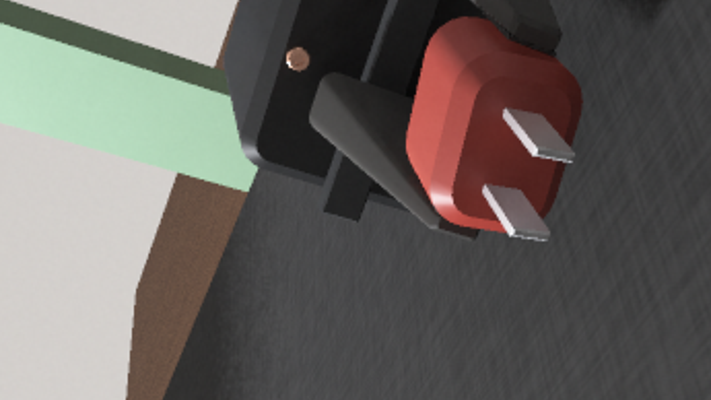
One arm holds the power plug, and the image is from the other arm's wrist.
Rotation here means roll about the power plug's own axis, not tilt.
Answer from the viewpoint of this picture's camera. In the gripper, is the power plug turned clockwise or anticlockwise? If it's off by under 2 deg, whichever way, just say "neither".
anticlockwise
